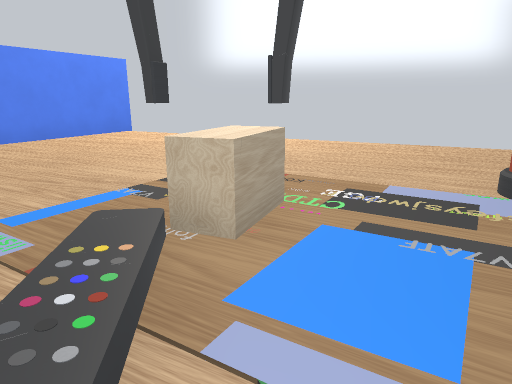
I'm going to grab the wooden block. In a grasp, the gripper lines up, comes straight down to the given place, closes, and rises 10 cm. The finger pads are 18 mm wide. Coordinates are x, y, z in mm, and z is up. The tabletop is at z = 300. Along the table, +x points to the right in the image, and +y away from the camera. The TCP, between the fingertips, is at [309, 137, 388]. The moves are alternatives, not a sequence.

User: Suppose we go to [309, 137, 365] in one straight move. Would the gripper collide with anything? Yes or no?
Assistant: No

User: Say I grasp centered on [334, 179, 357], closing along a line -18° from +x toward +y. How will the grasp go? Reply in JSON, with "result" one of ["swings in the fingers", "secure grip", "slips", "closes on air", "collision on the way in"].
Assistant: {"result": "secure grip"}

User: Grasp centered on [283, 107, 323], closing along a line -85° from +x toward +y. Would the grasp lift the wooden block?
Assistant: No.

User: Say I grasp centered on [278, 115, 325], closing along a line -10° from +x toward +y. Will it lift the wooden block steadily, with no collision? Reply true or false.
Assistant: false

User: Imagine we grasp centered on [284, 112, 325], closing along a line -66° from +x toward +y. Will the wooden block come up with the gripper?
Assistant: No

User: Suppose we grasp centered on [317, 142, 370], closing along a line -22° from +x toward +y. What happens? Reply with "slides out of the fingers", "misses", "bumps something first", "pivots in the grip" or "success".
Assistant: misses

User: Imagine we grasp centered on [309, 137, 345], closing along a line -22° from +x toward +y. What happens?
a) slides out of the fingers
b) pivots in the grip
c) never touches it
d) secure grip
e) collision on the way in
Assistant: d

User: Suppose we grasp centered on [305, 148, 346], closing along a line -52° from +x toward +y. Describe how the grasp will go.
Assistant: A finger hits the wooden block on the way in.

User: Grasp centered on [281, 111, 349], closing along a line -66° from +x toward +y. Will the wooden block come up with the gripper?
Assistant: No.

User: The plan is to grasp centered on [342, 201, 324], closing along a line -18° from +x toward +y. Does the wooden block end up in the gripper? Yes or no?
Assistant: No

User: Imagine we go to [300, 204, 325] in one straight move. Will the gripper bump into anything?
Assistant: Yes.
